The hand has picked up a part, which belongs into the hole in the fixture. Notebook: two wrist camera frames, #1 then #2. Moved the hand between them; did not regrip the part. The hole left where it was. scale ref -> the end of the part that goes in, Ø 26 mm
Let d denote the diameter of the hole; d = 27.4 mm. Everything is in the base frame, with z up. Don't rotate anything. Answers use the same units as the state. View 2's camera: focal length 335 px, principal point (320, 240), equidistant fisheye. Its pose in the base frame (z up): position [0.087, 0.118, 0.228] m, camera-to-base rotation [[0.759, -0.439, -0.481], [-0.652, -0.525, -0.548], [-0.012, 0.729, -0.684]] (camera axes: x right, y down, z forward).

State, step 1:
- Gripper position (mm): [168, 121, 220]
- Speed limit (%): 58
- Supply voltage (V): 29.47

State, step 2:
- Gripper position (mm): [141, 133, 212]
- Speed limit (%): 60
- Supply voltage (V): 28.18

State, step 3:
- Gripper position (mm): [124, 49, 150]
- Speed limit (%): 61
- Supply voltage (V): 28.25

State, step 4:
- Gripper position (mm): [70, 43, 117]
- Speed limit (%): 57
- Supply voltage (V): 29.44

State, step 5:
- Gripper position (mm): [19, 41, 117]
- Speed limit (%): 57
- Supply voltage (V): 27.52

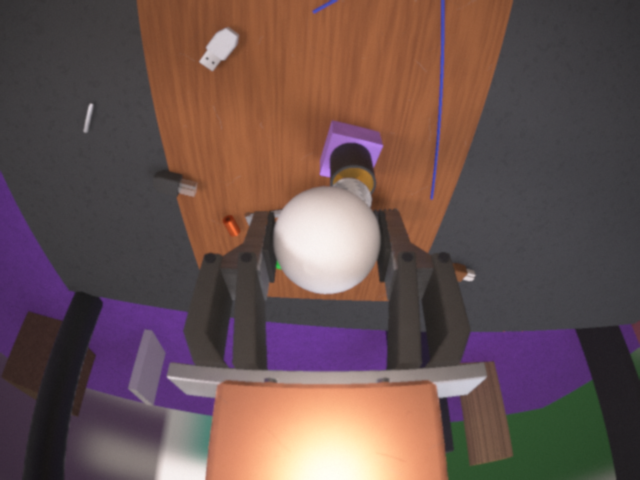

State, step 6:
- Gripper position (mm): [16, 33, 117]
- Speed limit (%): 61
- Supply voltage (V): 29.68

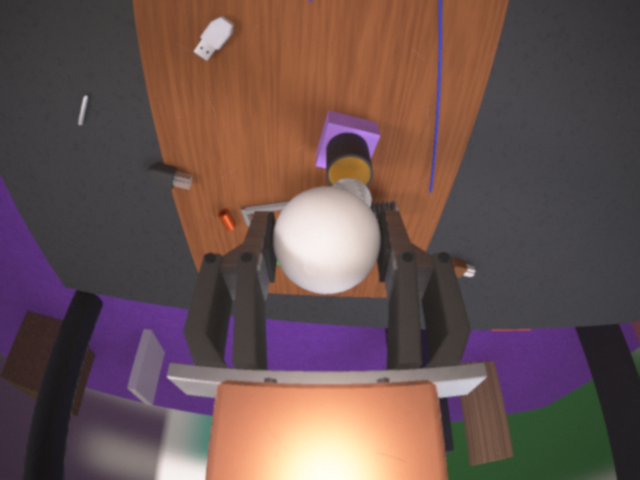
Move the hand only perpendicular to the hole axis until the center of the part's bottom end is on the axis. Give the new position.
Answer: [16, 32, 117]
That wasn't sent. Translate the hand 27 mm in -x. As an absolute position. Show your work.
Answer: Now at [16, 33, 117]
Move by [-27, 0, 0]
x: 16 - 27 = -11
y: 33 + 0 = 33
z: 117 + 0 = 117
So: [-11, 33, 117]
